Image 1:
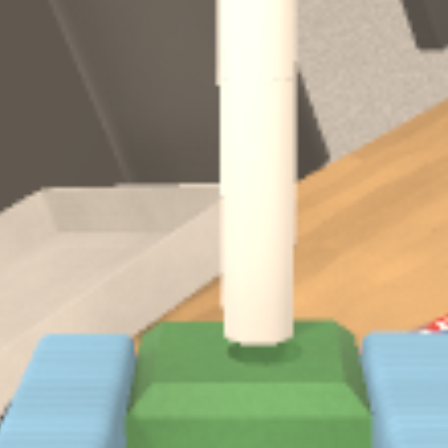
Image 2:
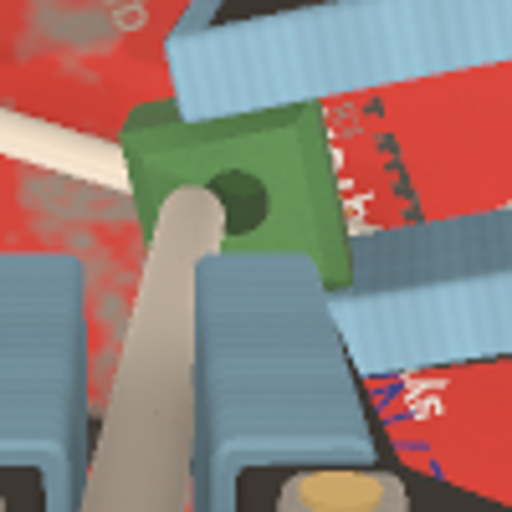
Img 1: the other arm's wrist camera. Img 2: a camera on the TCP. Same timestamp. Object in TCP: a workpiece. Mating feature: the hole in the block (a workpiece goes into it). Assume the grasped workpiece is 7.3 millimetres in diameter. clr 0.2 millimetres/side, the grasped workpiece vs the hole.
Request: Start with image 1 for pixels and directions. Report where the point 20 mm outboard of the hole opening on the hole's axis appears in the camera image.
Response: x=264, y=154
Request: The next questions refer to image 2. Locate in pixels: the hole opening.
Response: x=235, y=202
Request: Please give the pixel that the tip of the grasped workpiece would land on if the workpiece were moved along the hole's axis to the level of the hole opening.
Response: x=192, y=216
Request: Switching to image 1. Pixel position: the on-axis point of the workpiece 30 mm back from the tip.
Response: x=256, y=38
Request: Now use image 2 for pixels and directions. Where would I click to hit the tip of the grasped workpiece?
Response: x=192, y=216
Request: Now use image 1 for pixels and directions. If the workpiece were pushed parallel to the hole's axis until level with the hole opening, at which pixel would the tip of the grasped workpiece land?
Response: x=258, y=333
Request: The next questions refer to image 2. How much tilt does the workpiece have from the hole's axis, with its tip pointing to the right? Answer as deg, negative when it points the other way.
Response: -1
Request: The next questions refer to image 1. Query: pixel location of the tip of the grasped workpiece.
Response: x=258, y=331
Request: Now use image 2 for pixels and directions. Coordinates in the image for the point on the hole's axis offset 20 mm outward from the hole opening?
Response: x=224, y=257
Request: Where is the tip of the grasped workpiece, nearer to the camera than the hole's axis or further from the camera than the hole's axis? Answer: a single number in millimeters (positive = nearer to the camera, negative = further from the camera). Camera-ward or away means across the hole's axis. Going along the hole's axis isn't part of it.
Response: -2.8
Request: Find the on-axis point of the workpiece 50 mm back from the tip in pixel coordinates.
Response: x=157, y=384
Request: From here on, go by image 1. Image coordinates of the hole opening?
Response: x=265, y=351
